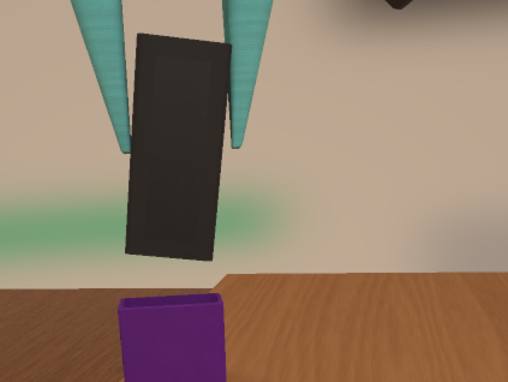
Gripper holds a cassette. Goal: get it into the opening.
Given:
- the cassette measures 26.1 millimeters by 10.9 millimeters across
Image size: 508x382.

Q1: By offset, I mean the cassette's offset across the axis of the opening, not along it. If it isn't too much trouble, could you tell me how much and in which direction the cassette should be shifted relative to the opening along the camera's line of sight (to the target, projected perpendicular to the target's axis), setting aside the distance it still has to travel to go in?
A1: 14.6 mm toward the camera
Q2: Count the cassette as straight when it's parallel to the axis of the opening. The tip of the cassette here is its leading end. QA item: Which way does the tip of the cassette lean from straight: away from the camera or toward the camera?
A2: The tip leans 3.5° toward the camera.
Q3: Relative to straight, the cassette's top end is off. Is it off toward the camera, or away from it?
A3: away
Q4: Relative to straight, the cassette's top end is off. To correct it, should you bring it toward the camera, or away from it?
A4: toward
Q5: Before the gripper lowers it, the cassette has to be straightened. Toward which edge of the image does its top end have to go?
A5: Left
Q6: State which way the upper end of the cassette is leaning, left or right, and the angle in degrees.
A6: Right, 8.2 degrees
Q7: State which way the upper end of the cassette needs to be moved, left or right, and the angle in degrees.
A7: Left, 8.2 degrees
